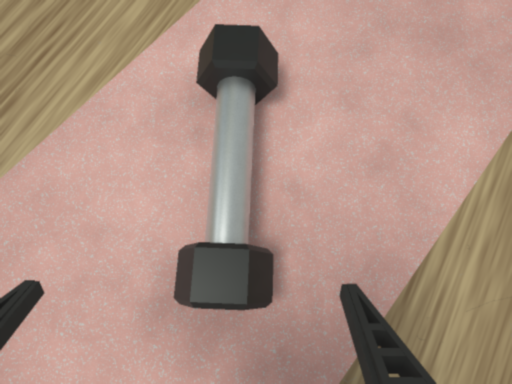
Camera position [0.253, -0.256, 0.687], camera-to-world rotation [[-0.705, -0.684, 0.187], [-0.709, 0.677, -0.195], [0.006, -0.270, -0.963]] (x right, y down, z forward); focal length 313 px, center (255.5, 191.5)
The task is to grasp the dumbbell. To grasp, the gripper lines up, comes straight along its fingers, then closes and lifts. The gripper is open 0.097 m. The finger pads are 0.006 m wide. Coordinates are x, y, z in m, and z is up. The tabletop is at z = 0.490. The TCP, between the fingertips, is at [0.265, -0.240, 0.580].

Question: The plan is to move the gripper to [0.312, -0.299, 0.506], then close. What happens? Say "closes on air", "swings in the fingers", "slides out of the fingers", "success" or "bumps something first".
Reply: success

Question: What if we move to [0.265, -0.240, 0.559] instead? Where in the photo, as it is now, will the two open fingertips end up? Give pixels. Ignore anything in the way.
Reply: [77, 285] and [325, 287]

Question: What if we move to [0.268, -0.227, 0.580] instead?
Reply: [3, 309] and [307, 312]
